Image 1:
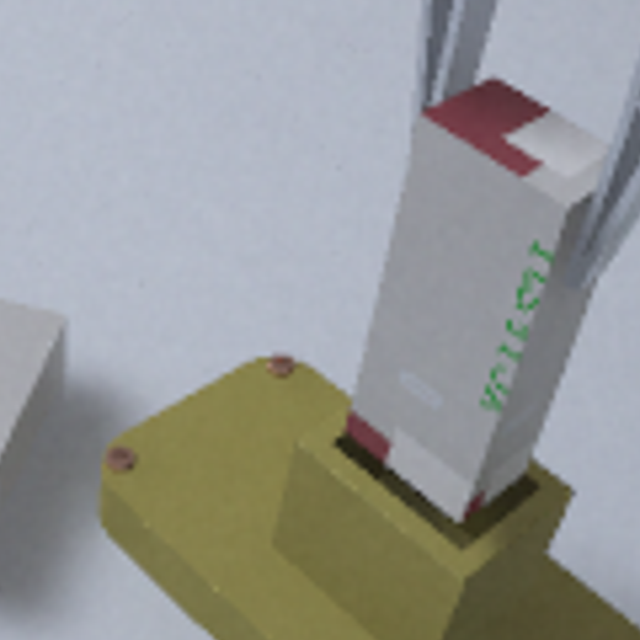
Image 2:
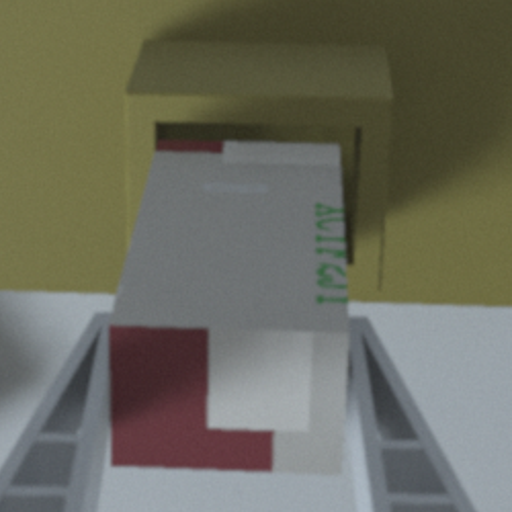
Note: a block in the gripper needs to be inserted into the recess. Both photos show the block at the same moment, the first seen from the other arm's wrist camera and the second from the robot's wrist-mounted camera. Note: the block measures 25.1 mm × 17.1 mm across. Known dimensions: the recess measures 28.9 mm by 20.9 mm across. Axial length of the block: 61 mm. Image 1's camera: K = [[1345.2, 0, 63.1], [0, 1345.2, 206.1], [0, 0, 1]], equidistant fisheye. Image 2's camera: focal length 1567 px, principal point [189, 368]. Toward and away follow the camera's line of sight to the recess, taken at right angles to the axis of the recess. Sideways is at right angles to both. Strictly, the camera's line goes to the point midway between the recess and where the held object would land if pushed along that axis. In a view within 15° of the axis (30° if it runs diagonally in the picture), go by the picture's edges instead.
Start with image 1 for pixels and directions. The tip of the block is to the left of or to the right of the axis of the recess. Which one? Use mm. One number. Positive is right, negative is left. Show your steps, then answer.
Tip at [435, 451], recess at [437, 465]
Gap along the axis ≈ 2.4 mm
Pushed straight in, it lands at [432, 460]
Its miss has a component of 6.3 px left
Scale that way ≈ 6.11 px/mm
Offset = 6.3 / 6.11 = 1.0 mm
=> -1.0
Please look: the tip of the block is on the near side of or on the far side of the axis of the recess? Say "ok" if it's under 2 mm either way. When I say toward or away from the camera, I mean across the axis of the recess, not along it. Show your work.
Image 1: tip at [435, 451], recess at [437, 465]
Image 2: tip at [247, 200], recess at [255, 194]
Let g be the gap along the axis, d the offset away from image 1's camera, and s the offset to the right in image 1
s ≈ -1.0 mm
In image 1 it looks 2.0 mm out along the axis: 0.7 g + 0.72 d = 2.0
In image 2 it looks 0.9 mm out along the axis: 0.35 g - 0.8 d - 0.48 s = 0.9
Solving: g = 2.3 mm, d = 0.5 mm
=> ok
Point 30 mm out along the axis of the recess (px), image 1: [481, 328]
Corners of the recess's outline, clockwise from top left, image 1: [330, 442], [413, 387], [542, 486], [462, 552]
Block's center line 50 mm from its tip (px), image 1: [510, 203]
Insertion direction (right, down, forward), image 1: [-0.03, 0.79, 0.61]
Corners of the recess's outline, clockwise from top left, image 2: [154, 121], [361, 126], [354, 265], [154, 259]
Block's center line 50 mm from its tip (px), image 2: [231, 356]
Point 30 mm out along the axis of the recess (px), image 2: [248, 277]
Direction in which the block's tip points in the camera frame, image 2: [0.07, -0.45, 0.89]
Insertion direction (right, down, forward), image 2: [0.07, -0.45, 0.89]
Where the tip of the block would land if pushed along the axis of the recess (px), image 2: [247, 194]
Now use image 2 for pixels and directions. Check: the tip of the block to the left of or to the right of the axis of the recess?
Left
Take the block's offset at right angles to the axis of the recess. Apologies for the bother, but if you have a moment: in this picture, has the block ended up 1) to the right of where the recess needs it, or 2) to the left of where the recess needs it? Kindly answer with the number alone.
2
